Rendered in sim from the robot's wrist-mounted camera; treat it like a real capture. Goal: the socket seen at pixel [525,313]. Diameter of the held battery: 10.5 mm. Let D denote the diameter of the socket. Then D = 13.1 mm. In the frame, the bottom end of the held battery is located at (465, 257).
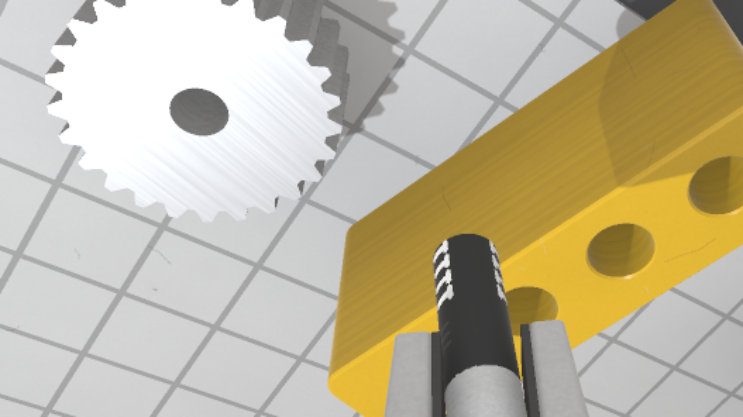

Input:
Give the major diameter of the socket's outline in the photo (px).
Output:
67

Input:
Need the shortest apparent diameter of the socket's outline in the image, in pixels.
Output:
49

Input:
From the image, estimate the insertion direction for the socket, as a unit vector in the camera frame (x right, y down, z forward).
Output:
[-0.16, -0.56, 0.81]

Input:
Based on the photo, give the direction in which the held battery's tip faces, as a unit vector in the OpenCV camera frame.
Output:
[-0.21, -0.55, 0.80]

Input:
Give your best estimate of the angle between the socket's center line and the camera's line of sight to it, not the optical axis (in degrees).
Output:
43

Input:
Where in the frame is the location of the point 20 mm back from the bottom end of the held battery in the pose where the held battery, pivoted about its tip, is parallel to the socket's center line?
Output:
(469, 345)

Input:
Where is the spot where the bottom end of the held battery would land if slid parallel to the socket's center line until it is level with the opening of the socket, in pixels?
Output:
(462, 202)

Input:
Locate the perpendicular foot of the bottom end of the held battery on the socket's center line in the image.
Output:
(532, 371)

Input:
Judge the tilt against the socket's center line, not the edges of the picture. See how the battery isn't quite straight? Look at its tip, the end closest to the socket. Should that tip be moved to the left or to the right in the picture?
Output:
Right

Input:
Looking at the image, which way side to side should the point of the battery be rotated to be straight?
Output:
Right

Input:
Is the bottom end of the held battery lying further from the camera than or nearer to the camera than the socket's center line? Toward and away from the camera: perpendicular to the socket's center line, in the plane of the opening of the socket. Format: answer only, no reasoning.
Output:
Nearer

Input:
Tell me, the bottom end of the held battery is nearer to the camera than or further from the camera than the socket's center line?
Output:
Nearer

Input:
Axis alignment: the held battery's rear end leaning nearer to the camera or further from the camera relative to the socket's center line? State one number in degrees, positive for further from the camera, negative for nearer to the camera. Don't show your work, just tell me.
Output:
0
